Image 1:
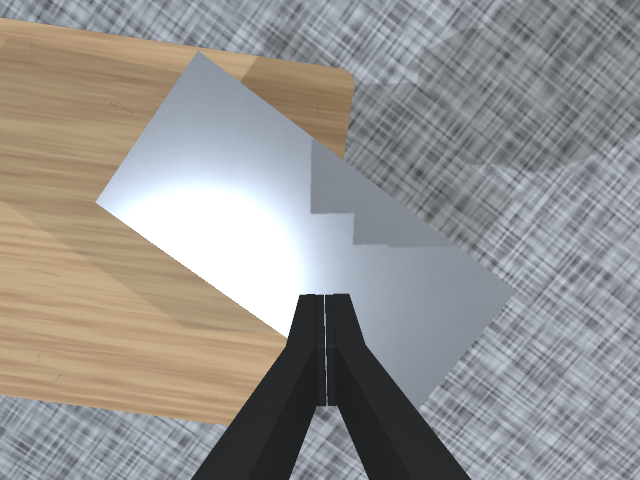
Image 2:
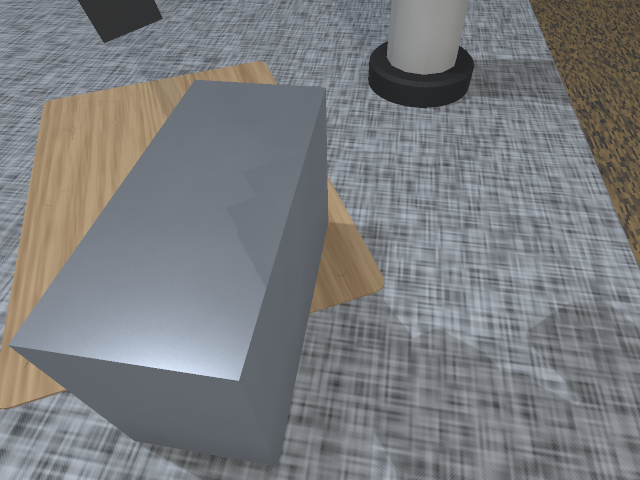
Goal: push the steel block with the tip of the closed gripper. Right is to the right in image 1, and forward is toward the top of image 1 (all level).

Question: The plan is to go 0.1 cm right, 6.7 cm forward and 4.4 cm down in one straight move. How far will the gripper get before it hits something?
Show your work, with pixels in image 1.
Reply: Path of the gripper's tip: (325, 320) to (326, 69)
Height above the table: 15.1 cm to 10.6 cm
Nothing is in the way.
Answer: All the way
